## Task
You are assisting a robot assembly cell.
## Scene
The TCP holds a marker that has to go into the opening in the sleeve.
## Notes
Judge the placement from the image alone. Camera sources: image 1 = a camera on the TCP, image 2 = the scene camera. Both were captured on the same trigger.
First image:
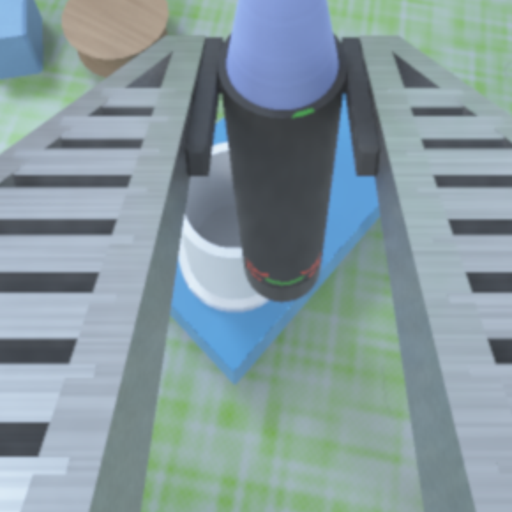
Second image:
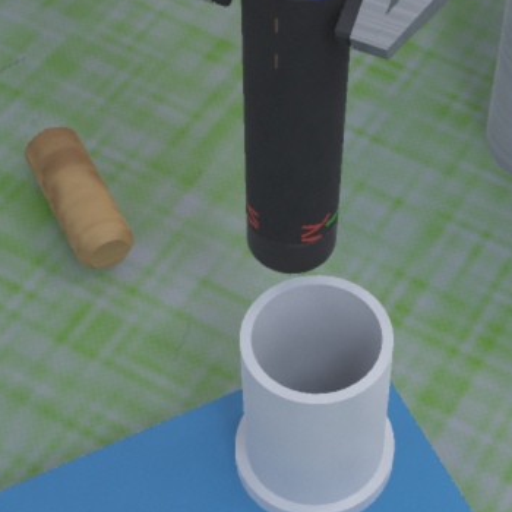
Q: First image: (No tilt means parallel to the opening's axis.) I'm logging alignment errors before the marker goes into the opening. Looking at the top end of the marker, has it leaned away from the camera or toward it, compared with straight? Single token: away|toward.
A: away
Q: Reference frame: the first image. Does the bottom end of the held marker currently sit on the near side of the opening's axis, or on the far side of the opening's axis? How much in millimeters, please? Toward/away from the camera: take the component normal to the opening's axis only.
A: 14.7 mm to the near side
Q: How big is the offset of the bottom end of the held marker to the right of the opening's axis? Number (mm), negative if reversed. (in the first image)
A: 10.4
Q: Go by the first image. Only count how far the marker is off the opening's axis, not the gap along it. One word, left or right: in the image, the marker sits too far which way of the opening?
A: right
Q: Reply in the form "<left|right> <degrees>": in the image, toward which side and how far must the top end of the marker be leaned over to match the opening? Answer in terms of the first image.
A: right 3
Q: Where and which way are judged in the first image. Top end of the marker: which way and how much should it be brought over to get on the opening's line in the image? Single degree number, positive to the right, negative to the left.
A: 3°
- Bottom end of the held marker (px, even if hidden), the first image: [282, 263]
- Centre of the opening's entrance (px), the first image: [234, 196]
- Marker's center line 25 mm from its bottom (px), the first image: [282, 212]
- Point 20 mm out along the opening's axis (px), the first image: [232, 158]
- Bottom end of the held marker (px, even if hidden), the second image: [291, 238]
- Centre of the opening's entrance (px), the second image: [317, 337]
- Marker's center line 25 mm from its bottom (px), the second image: [293, 152]
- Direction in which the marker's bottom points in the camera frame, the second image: [-0.11, 0.51, 0.86]
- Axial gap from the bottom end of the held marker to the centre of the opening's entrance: 4.0 mm
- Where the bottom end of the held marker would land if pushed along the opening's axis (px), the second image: [291, 252]
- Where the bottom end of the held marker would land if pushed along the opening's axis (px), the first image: [281, 269]
